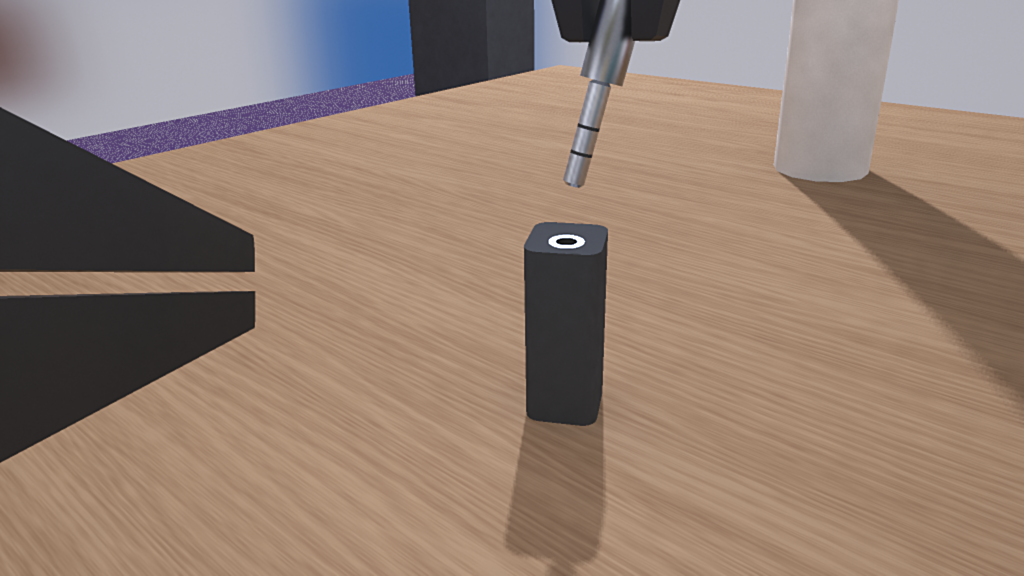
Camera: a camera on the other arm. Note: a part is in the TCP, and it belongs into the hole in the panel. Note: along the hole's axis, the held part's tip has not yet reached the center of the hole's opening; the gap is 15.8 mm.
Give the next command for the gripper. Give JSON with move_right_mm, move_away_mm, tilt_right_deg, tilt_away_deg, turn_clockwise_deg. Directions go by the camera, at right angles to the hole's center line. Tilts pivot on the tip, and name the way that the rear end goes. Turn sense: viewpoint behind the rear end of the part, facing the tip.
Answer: {"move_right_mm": -1.6, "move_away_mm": -4.0, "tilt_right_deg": -15, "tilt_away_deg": -9, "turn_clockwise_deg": 0}
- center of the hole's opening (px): (566, 241)
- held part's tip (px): (572, 185)
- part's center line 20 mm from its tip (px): (591, 116)
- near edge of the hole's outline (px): (566, 245)
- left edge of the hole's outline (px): (555, 241)
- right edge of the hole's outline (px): (577, 241)
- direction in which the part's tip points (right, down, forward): [-0.24, 0.93, 0.29]
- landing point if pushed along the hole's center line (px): (572, 236)
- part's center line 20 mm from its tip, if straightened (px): (573, 116)
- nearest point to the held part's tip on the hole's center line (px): (567, 189)
